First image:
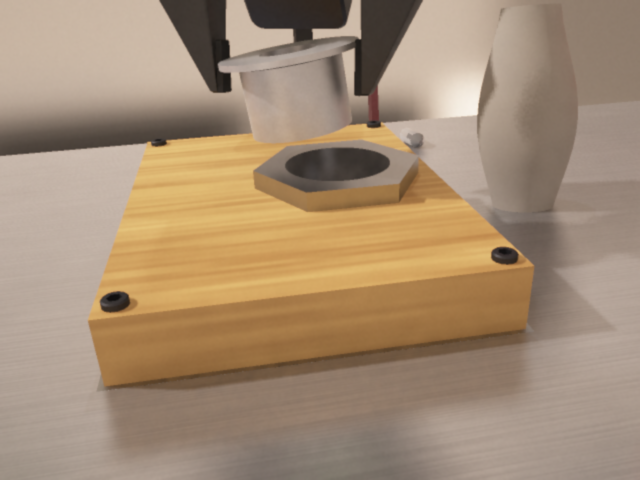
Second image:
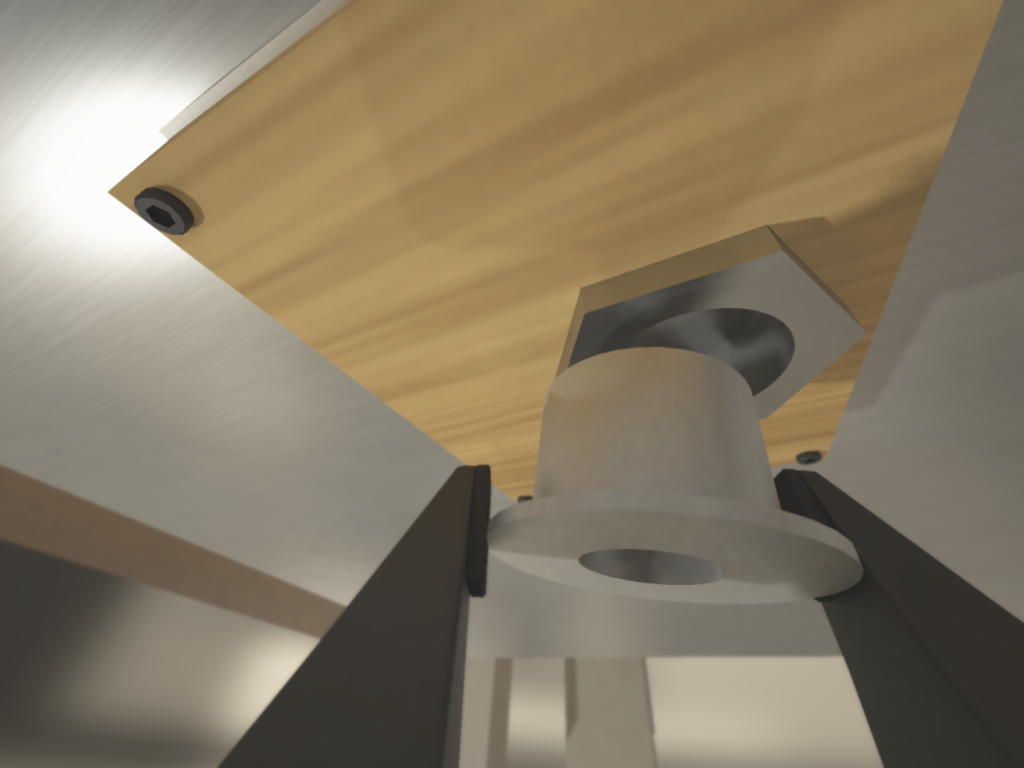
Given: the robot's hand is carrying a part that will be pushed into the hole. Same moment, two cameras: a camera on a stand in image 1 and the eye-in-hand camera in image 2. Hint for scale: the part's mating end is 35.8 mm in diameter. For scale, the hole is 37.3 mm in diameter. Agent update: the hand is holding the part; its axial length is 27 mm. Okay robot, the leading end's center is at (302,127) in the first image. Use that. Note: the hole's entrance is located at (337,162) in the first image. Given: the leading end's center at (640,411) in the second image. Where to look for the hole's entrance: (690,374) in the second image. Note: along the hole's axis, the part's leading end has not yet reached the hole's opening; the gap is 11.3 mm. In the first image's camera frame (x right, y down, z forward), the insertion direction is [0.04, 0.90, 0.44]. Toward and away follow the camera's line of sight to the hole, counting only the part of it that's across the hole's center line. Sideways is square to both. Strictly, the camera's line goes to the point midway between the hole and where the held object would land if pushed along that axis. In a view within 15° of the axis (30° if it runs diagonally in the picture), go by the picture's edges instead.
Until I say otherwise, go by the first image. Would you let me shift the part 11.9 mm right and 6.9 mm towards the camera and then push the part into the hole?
Not yet. Tilt the part's back end 7.5° right, pivoting on its leading end. Then make that move, and slide it straight in.
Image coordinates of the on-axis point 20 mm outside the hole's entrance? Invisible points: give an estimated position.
(335,106)
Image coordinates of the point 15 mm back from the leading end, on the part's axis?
(294,85)
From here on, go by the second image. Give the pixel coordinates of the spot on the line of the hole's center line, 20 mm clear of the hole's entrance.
(719,463)
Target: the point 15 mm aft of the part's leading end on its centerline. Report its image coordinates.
(644,489)
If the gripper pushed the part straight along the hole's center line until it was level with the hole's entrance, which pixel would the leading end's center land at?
(630,363)
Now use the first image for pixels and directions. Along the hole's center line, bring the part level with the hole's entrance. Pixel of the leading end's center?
(304,158)
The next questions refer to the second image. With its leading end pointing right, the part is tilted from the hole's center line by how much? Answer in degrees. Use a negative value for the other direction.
+7.2
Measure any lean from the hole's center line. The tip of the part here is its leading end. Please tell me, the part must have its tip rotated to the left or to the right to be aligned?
To the left.
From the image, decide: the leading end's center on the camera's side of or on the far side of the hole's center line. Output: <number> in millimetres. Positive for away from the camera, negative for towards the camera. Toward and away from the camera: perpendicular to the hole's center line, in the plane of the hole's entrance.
-8.7
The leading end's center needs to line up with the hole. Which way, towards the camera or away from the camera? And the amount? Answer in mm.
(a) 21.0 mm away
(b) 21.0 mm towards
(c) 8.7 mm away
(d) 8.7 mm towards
c
